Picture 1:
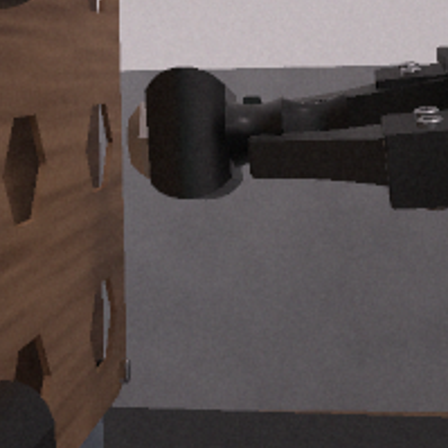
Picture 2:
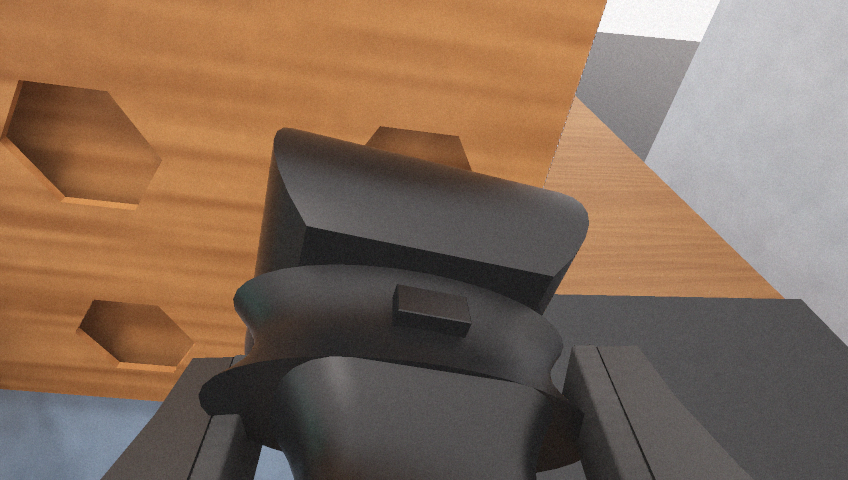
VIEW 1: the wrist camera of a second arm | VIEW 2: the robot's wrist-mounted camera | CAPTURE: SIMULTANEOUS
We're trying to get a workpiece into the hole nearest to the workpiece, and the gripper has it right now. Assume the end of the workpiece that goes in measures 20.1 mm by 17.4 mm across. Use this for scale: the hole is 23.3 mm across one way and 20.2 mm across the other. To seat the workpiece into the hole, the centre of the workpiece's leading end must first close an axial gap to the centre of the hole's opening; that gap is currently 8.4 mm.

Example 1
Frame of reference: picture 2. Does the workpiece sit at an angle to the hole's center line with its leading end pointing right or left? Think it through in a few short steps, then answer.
Leading end at (400, 212)
30 mm back along its center line: (410, 372)
If it were straight, that would be at (394, 385)
The difference has a component of 15.7 px right
At about 10.28 px/mm, that's 15.7 / 10.28 = 1.5 mm
Its tail end leans asin(1.5 / 30) = 3° that way, so its leading end points left
Final answer: left

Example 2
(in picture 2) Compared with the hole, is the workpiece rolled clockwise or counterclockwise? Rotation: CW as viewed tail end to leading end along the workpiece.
clockwise

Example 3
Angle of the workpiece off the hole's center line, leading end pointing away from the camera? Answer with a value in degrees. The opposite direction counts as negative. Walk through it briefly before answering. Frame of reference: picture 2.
Leading end at (400, 212)
30 mm back along its center line: (410, 372)
If it were straight, that would be at (394, 385)
The difference has a component of 12.9 px towards the camera
At about 6.42 px/mm, that's 12.9 / 6.42 = 2.0 mm
Its tail end leans asin(2.0 / 30) = 4° that way, so its leading end points away from the camera
Final answer: 4

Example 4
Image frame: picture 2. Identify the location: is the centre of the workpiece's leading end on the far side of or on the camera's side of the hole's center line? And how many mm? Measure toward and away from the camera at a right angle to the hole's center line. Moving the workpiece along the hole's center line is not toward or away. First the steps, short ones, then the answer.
Picture 2: leading end at (400, 212), hole at (410, 189)
Picture 1: leading end at (132, 142), hole at (99, 146)
Let g be the gap along the axis, d the offset away from picture 2's camera, and s the offset to the right in picture 2
s ≈ -1.4 mm
In picture 2 it looks 3.3 mm out along the axis: 0.53 g + 0.85 d + 0.01 s = 3.3
In picture 1 it looks 7.6 mm out along the axis: 0.96 g + 0.05 d + 0.27 s = 7.6
Solving: g = 8.4 mm, d = -1.3 mm
Final answer: camera's side, 1.3 mm
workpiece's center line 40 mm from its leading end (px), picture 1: (304, 128)
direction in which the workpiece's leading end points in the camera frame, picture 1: [-0.97, 0.09, 0.21]
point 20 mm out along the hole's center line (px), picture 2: (409, 272)
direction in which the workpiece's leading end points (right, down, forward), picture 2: [-0.06, -0.56, 0.82]
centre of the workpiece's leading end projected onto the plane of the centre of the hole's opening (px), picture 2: (401, 181)
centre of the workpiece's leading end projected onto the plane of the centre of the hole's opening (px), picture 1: (98, 142)

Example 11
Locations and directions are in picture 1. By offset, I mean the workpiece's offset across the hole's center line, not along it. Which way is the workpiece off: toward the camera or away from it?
Toward the camera, 1.7 mm.

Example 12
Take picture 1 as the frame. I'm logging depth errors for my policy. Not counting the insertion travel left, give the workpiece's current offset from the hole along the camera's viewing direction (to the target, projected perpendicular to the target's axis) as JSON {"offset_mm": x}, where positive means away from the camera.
{"offset_mm": -1.7}
